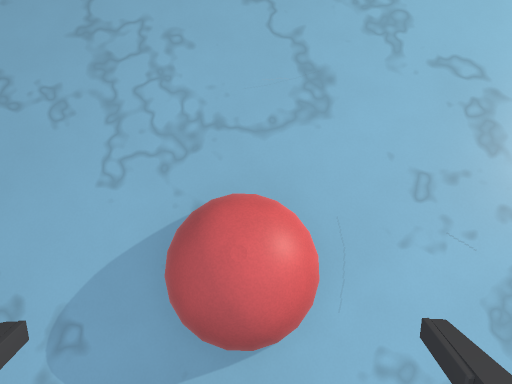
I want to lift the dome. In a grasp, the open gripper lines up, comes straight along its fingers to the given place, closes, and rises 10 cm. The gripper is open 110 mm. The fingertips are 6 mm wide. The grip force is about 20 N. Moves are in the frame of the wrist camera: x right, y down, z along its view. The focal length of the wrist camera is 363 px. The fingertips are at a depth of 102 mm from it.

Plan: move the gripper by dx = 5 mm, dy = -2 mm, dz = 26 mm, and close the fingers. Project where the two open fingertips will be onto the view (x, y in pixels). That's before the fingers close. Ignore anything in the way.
(87, 296) and (400, 294)

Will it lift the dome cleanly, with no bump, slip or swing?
No

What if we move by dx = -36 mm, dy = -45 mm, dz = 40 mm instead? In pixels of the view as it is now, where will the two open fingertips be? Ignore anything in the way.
(0, 176) and (281, 173)

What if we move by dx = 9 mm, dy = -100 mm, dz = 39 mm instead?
(113, 35) and (396, 31)

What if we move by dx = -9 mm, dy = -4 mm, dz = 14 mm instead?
(28, 300) and (372, 298)
